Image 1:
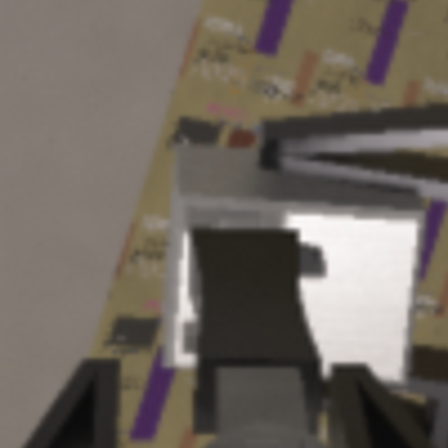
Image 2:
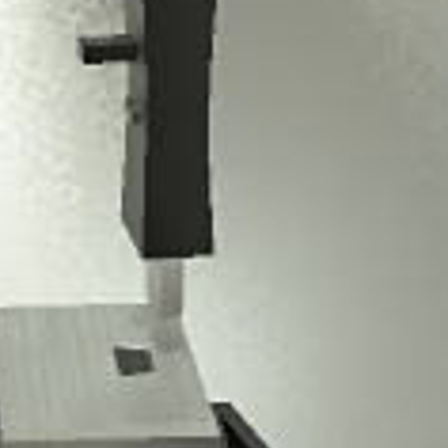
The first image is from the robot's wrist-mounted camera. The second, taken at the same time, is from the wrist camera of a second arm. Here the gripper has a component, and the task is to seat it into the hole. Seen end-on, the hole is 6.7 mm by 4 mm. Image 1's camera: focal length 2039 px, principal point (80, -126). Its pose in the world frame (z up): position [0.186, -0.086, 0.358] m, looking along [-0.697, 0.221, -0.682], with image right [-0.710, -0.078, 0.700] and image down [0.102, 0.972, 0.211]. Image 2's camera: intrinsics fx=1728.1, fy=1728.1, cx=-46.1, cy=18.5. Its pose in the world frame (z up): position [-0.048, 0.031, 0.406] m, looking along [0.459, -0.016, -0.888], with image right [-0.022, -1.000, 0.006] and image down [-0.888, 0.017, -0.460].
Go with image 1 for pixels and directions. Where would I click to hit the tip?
(241, 229)
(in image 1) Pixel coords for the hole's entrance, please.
(297, 260)
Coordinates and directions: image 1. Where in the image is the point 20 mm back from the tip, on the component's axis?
(248, 304)
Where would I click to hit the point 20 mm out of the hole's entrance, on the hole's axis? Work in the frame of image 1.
(312, 335)
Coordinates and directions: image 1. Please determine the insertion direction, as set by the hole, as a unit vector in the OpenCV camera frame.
[0.02, -0.22, 0.98]
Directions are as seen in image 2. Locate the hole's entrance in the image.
(135, 359)
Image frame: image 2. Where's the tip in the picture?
(165, 308)
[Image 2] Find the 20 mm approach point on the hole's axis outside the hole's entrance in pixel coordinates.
(138, 188)
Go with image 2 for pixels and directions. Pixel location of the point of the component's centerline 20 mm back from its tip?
(166, 141)
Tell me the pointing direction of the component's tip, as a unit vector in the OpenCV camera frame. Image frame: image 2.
[0.03, 0.96, 0.28]
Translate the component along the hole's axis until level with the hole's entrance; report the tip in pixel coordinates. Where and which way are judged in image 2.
(164, 327)
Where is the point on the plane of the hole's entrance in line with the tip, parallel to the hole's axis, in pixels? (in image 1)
(239, 221)
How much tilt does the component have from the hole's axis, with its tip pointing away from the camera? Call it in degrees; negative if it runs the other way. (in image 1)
-1
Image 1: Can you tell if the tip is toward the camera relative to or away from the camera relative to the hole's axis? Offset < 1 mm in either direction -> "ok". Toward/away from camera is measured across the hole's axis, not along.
toward
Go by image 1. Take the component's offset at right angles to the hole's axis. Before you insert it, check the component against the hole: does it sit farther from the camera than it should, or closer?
Closer
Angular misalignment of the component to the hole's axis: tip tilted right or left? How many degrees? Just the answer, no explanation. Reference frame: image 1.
right, 1°
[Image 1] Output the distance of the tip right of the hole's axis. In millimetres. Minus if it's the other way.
-6
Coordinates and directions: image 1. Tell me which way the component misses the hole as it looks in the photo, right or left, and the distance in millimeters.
Left, 6 millimeters
